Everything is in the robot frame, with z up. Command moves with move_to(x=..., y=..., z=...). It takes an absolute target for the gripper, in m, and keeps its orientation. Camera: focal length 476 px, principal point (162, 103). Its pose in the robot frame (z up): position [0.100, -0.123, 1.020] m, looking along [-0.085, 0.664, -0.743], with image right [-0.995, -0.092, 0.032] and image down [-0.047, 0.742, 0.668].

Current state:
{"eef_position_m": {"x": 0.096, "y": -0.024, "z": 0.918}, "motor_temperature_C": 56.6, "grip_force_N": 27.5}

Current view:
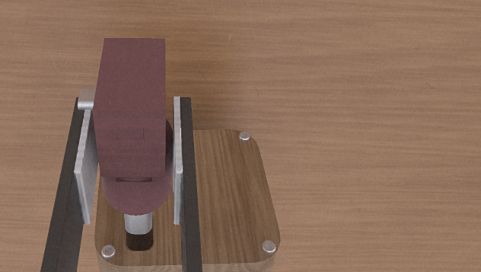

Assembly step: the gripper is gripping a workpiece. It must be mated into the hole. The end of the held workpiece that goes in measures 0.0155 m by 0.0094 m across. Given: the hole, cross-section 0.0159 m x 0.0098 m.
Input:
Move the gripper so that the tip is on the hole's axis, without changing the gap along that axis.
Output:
move_to(x=0.096, y=-0.024, z=0.918)
